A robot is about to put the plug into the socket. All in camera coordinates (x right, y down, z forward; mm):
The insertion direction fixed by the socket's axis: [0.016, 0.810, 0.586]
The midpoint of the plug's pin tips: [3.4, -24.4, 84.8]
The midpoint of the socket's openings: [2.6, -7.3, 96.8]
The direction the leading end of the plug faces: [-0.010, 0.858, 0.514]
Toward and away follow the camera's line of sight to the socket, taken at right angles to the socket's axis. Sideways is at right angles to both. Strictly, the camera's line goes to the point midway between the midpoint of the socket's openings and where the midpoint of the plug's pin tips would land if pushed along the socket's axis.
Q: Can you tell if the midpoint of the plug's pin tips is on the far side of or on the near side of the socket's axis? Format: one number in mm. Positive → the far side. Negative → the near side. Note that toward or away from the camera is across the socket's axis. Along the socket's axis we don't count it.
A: 0.3

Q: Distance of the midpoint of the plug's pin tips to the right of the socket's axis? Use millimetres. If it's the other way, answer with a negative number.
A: 1.2

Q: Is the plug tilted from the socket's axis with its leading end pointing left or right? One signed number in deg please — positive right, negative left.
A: -1

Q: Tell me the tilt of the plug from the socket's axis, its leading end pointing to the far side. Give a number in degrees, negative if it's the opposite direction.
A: -5
